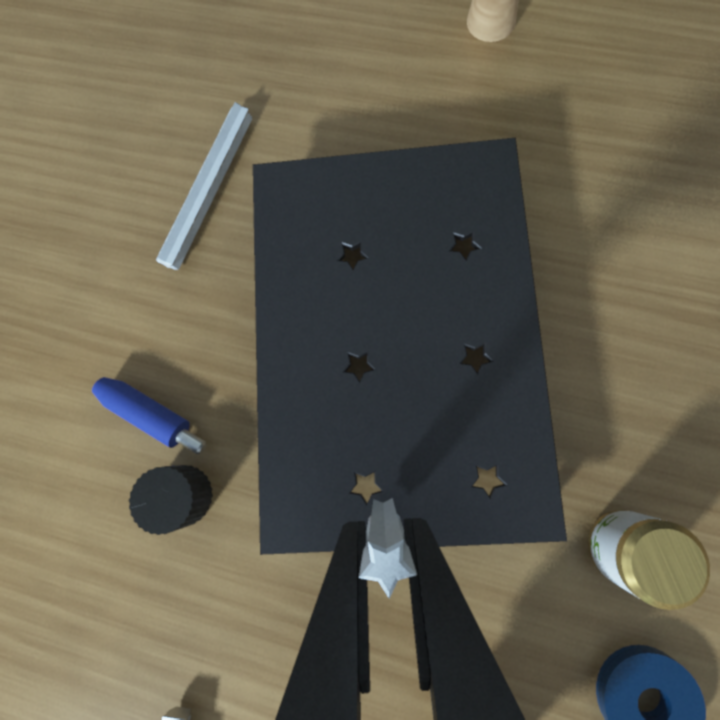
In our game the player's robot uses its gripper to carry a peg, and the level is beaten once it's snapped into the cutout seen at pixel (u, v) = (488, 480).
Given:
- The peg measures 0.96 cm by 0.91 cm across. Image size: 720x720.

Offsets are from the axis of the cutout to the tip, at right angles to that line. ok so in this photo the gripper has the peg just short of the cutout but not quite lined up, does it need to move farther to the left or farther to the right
farther to the right
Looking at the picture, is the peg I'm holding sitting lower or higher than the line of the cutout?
lower
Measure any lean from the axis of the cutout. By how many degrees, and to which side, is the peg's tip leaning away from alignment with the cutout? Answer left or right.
3 degrees, left
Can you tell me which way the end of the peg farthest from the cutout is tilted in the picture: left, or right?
Right
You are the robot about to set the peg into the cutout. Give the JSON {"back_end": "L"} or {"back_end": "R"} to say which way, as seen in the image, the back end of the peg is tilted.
{"back_end": "R"}
